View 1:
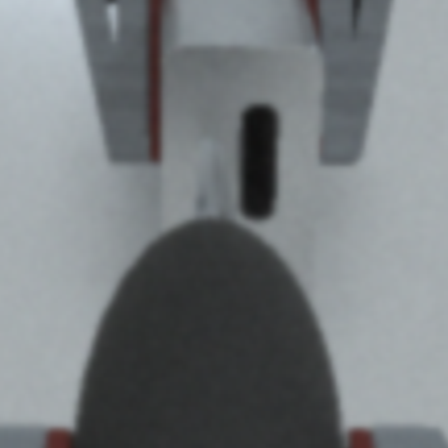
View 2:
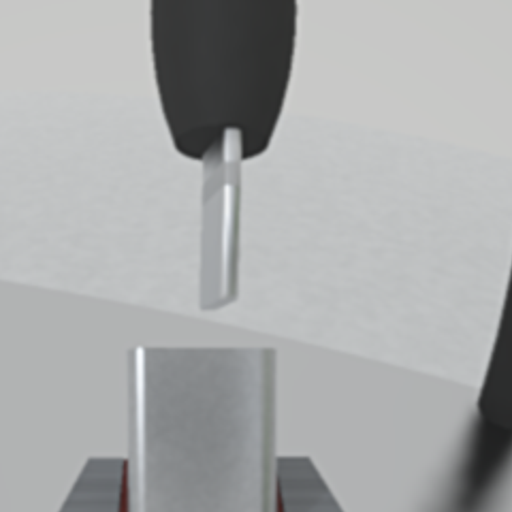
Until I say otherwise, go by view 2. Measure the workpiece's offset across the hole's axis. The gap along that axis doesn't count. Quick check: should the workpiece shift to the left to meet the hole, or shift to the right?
It should shift to the left.

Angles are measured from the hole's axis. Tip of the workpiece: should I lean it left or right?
Right.
